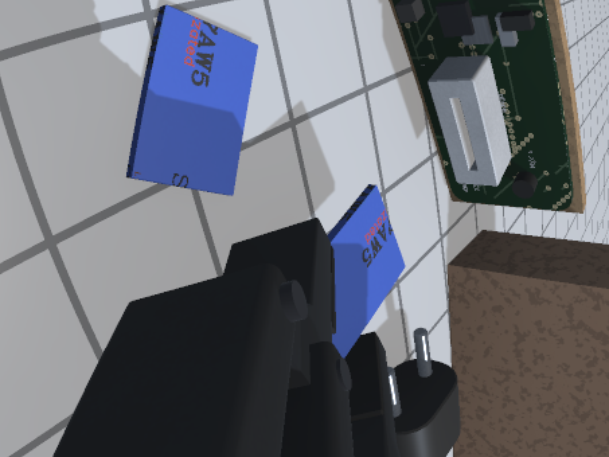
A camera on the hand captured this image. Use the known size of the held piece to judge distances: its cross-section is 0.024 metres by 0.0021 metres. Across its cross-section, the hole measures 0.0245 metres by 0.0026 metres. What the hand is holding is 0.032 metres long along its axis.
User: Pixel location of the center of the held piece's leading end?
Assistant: (388, 226)
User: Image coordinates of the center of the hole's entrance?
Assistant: (464, 135)
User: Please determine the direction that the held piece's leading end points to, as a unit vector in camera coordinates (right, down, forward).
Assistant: [0.54, -0.59, 0.60]
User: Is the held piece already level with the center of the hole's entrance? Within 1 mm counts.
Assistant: No
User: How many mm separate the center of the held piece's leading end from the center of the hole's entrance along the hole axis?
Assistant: 42.6 mm
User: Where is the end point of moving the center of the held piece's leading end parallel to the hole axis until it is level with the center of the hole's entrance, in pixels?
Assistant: (457, 123)
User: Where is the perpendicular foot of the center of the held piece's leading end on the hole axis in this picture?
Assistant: (398, 241)
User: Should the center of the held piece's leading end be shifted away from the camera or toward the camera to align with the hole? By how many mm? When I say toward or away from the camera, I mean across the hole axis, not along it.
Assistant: Away, 2.5 mm
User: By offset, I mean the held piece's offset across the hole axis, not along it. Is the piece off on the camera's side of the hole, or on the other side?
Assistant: the camera's side
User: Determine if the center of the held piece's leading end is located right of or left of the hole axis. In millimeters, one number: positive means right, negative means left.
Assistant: -3.7
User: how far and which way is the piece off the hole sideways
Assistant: 3.7 mm left
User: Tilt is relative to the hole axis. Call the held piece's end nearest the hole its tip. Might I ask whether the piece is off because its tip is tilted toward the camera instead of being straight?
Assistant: No
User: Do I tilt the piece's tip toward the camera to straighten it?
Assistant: Yes.
